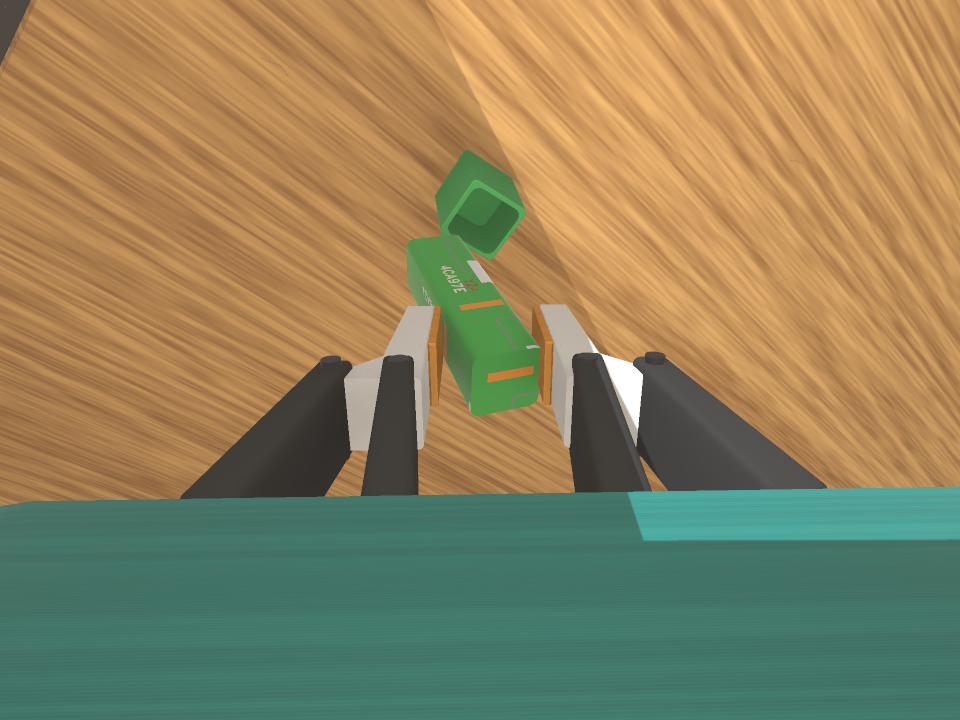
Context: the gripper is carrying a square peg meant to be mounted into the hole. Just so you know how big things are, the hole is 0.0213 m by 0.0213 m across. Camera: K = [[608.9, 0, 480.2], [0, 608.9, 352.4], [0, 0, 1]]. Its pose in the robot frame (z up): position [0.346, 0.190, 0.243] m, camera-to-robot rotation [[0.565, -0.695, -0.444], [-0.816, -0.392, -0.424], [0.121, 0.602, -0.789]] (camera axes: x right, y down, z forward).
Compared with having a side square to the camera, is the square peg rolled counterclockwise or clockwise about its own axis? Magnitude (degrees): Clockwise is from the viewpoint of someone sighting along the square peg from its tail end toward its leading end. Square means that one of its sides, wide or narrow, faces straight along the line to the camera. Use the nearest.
clockwise, 27°

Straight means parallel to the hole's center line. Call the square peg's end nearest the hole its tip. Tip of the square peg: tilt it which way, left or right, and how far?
12° to the right

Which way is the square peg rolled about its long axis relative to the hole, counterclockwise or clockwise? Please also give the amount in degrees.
counterclockwise, 32°

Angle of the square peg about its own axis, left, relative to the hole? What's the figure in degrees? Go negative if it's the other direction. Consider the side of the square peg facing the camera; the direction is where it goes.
32

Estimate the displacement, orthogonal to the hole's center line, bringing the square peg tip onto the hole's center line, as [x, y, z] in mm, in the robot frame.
[19.7, -10.2, 0.0]

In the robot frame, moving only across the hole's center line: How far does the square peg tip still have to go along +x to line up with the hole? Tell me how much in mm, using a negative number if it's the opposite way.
19.7

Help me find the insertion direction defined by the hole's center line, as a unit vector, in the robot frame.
[0.00, 0.00, -1.00]

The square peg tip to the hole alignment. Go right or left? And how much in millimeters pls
right, 21.0 mm

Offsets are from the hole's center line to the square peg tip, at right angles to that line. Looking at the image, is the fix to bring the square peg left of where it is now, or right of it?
The fix is to bring it right.

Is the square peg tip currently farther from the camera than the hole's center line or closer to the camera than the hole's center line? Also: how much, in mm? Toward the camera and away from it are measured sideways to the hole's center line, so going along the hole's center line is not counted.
farther, 7.2 mm

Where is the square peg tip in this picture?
(434, 262)

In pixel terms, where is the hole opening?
(483, 222)

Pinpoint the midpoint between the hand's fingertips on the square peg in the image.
(487, 332)

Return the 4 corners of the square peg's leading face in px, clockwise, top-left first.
(406, 239), (461, 233), (460, 283), (407, 290)

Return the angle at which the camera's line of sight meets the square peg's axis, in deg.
31°

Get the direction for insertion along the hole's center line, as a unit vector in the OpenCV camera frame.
[-0.12, -0.60, 0.79]

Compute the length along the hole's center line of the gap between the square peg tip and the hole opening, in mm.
10.1 mm

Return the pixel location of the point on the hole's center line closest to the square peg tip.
(486, 234)

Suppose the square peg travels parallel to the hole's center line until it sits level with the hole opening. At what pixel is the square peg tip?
(432, 249)
